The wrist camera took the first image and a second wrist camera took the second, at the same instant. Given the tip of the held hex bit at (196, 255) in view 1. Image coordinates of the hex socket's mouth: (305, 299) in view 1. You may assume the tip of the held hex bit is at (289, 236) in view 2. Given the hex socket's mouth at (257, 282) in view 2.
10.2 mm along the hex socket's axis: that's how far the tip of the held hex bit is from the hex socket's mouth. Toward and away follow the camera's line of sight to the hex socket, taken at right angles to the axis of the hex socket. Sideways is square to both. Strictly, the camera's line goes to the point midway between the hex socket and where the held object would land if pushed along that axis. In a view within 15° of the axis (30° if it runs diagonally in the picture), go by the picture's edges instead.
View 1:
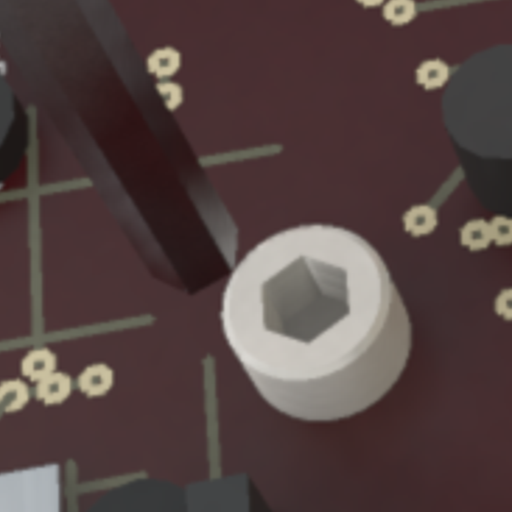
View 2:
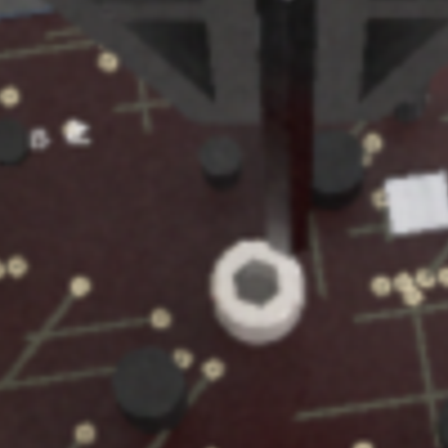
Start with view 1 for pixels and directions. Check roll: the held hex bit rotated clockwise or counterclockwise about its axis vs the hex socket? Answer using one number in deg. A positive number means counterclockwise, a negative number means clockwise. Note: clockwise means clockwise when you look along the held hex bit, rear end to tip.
-8
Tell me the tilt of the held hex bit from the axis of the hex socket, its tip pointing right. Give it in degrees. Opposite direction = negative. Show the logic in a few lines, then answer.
Tip at (196, 255)
20 mm back along its center line: (90, 79)
If it were straight, that would be at (90, 79)
The difference has a component of 0.0 px left
At about 23.93 px/mm, that's 0.0 / 23.93 = 0.0 mm
Its rear end leans asin(0.0 / 20) = 0° that way
Final answer: 0
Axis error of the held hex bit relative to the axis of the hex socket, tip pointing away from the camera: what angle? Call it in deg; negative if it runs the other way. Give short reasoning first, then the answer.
If it were straight, the held hex bit would be seen about 27° from end-on
It's seen about 27° from end-on
Its rear end leans 27 - 27 = 0°
Final answer: 0
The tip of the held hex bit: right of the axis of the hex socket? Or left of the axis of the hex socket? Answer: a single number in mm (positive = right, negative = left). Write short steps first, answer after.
Tip at (196, 255), hex socket at (305, 299)
Gap along the axis ≈ 10.2 mm
Pushed straight in, it lands at (241, 330)
Its miss has a component of 70.9 px left
Scale that way ≈ 20.08 px/mm
Offset = 70.9 / 20.08 = 3.5 mm
Final answer: -3.5
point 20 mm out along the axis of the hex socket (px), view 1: (218, 139)
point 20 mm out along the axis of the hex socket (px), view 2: (252, 222)
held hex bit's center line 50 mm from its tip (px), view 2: (286, 27)
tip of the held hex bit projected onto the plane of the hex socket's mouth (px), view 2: (289, 266)
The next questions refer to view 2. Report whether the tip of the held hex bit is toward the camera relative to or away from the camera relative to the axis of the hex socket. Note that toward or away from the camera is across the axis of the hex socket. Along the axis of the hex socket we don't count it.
away
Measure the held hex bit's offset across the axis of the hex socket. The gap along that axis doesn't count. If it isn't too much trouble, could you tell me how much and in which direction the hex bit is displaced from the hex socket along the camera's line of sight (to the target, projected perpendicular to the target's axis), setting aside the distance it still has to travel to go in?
1.5 mm away from the camera
